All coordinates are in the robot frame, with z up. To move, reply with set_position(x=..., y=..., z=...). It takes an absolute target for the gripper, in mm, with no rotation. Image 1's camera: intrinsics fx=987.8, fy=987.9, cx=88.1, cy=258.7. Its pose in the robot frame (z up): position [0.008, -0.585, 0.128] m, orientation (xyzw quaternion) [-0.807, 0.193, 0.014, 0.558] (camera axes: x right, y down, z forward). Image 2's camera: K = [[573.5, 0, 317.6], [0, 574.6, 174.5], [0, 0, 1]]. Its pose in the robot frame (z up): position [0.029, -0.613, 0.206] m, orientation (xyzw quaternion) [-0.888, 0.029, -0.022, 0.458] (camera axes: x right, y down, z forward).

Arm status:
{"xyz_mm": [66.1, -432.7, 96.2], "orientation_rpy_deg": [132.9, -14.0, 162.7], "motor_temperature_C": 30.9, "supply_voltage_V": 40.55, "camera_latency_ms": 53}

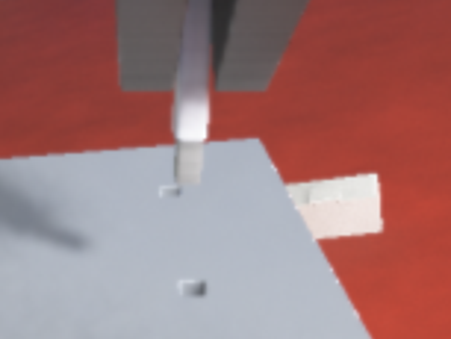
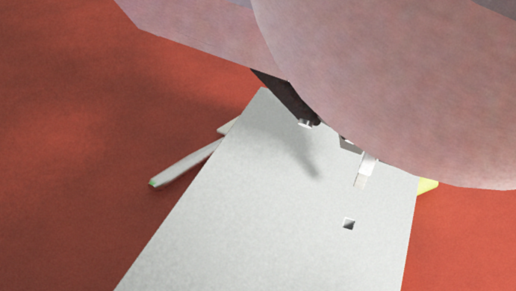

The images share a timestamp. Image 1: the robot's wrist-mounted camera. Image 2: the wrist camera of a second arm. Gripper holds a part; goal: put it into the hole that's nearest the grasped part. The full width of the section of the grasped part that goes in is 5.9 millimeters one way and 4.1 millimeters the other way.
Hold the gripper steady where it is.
set_position(x=66.1, y=-432.7, z=96.2)
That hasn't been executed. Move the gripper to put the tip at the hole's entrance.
set_position(x=62.7, y=-433.3, z=76.7)
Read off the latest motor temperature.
30.9 C
